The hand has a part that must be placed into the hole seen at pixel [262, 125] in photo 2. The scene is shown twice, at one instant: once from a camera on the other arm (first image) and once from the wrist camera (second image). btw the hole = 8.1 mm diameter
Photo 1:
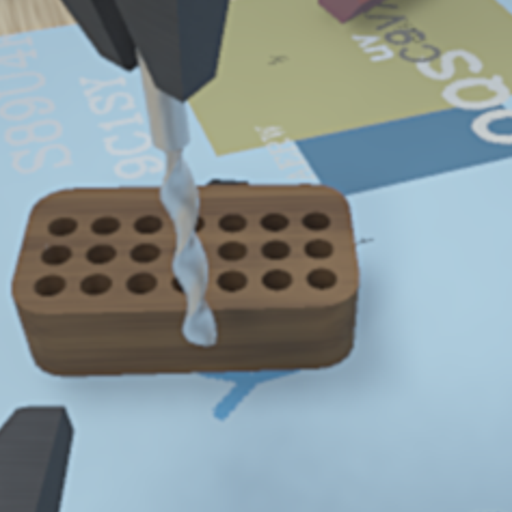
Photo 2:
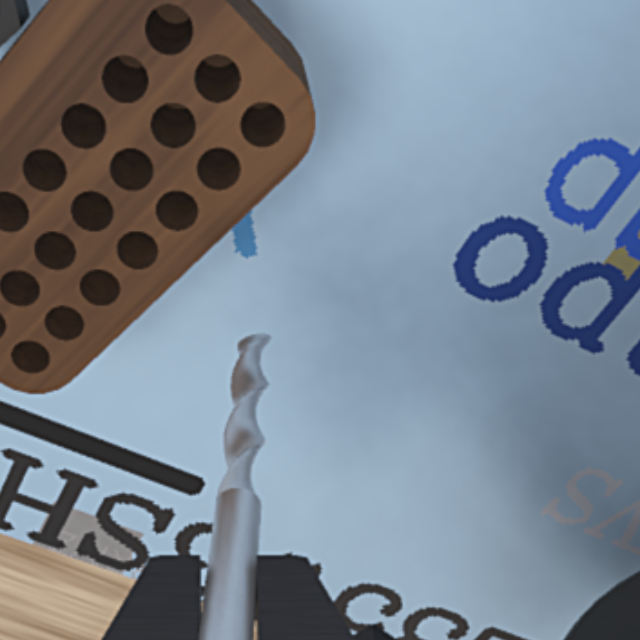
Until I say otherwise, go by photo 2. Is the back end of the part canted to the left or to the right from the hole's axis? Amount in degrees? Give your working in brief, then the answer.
Leading end at [253, 341]
50 mm back along its center line: [238, 501]
If it were straight, that would be at [260, 506]
The difference has a component of 21.6 px to the left
At about 6.48 px/mm, that's 21.6 / 6.48 = 3.3 mm
Its back end leans asin(3.3 / 50) = 4° that way, so its leading end points to the right
Answer: 4° left
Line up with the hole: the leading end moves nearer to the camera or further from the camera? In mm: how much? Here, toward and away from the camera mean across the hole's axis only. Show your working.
Photo 2: leading end at [253, 341], hole at [262, 125]
Photo 1: leading end at [200, 338], hole at [321, 278]
Let g be the gap along the axis, d the offset away from photo 2's camera, and s the offset to the right in photo 2
s ≈ -4.1 mm
In photo 2 it looks 40.0 mm out along the axis: 0.31 g + 0.95 d + 0.04 s = 40.0
In photo 1 it looks -14.5 mm out along the axis: 0.72 g - 0.56 d - 0.4 s = -14.5
Solving: g = 8.3 mm, d = 39.6 mm
Answer: 39.6 mm nearer
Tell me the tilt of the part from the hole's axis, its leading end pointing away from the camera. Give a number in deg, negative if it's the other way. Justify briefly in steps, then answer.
If it were straight, the part would be seen about 30° from end-on
It's seen about 29° from end-on
Its back end leans 30 - 29 = 1° nearer to the camera, so its leading end points further from the camera
Answer: 1
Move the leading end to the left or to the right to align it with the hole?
right
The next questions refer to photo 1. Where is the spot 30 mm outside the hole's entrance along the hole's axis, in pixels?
[325, 184]
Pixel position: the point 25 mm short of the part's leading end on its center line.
[187, 251]
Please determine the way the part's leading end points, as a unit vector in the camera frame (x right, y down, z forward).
[0.01, 0.73, 0.68]
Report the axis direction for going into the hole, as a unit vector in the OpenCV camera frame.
[-0.03, 0.69, 0.72]
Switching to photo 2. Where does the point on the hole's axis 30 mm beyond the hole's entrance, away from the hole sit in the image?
[268, 188]
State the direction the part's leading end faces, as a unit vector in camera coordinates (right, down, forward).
[0.07, -0.59, 0.80]
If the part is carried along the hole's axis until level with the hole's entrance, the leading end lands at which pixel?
[253, 321]
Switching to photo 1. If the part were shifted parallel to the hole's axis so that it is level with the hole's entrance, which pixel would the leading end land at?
[203, 363]
